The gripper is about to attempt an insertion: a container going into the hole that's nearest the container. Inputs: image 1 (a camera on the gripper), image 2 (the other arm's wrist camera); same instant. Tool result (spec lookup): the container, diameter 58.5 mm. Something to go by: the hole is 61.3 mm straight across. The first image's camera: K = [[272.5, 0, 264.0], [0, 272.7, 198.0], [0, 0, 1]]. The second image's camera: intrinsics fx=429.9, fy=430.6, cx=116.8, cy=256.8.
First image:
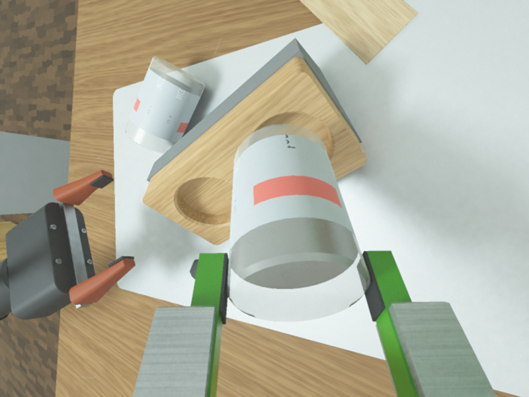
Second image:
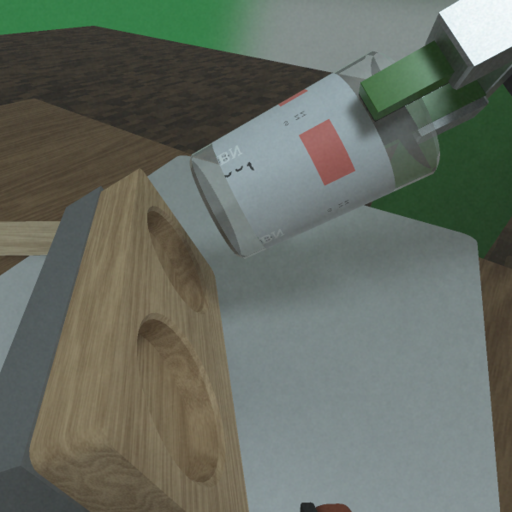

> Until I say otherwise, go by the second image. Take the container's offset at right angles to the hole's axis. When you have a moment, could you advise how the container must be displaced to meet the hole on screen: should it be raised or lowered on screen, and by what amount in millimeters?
Lowered, 15.2 mm
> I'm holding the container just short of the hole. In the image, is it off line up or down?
up
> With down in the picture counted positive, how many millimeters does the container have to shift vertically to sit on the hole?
15.2 mm
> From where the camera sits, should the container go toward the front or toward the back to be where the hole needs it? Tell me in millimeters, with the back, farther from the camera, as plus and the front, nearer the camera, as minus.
+8.0 mm
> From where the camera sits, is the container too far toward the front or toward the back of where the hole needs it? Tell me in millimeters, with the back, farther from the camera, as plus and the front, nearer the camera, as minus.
-8.0 mm
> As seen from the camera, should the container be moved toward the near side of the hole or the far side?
far
